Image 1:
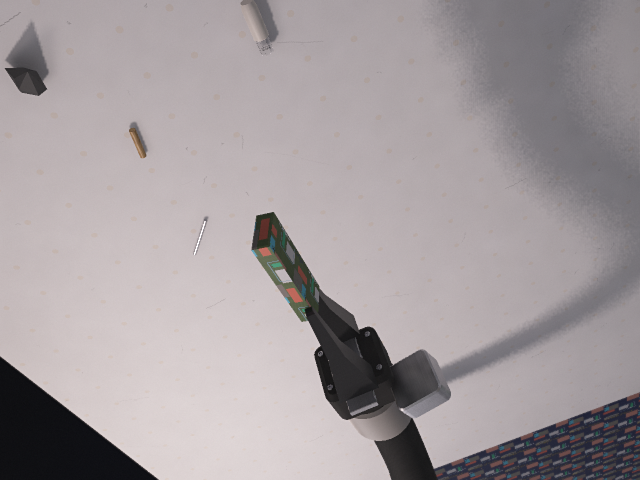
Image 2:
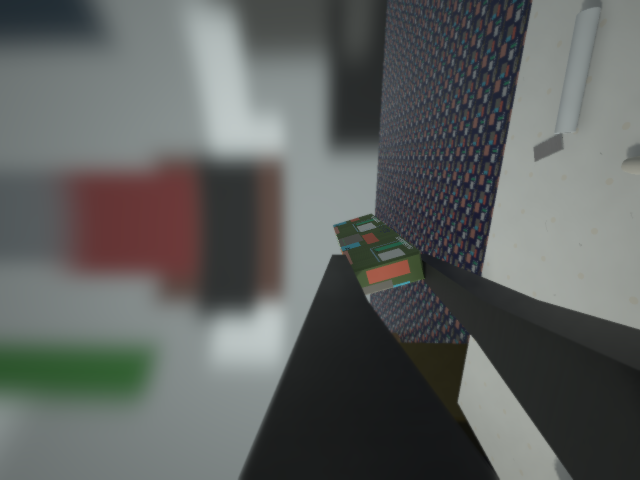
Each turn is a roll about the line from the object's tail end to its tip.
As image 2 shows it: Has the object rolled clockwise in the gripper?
no
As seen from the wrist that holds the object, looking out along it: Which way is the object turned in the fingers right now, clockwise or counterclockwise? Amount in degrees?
counterclockwise, 16.7°
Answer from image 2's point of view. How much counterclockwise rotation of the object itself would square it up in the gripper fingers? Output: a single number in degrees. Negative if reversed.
-16.7
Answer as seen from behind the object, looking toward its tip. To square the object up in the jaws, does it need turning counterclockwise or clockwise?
clockwise
